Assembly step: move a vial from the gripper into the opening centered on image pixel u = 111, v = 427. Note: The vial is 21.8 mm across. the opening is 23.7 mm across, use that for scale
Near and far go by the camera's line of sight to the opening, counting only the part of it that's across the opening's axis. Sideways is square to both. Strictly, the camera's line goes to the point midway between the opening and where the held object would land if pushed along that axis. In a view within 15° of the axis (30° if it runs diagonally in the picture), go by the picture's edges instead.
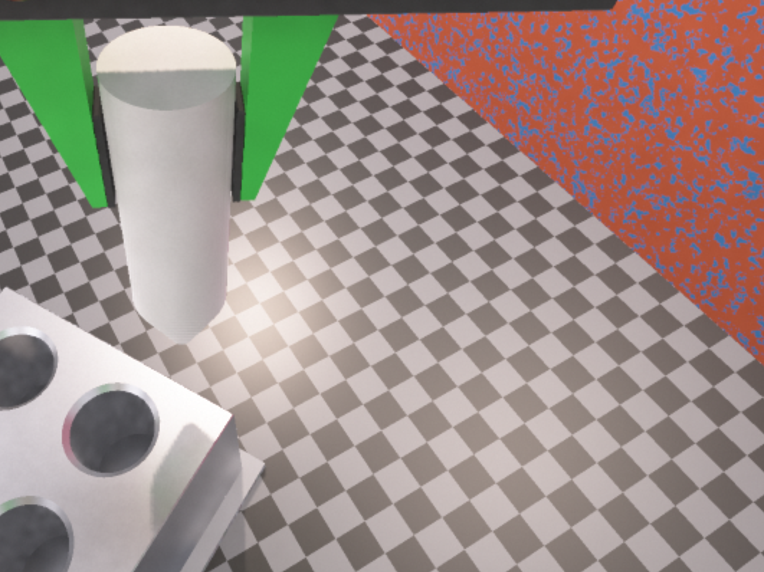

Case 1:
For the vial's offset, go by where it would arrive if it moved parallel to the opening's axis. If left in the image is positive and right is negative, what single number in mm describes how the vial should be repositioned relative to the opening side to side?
+26.1 mm
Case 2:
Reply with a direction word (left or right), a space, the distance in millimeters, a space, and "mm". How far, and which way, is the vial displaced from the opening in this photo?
right 26.1 mm
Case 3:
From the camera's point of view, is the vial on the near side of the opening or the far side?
The far side.
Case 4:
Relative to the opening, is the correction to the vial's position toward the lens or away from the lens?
Toward the lens
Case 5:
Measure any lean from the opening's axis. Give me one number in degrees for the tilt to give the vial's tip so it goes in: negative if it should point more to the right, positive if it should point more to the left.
-6°
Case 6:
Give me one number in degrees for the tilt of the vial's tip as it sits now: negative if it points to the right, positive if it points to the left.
+6°
